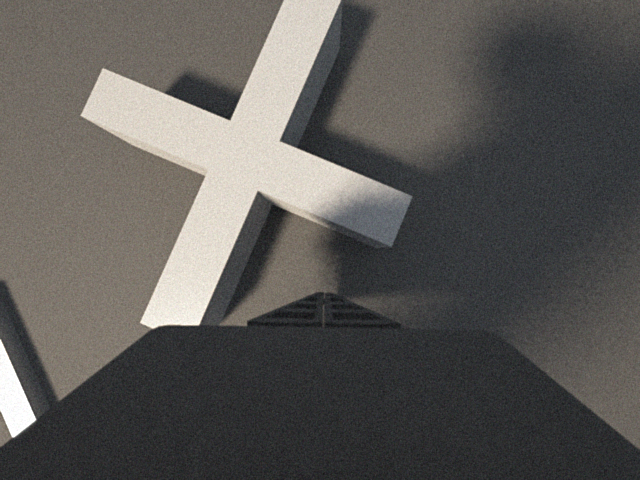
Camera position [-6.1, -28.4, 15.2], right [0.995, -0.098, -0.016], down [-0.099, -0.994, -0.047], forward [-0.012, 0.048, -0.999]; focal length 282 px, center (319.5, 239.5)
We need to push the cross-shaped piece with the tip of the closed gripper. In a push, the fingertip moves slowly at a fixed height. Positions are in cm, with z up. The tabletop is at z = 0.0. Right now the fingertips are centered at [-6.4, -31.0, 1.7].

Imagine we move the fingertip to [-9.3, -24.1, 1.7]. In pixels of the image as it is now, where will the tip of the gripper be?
[251, 170]

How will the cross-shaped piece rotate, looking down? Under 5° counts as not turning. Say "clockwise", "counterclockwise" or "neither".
neither
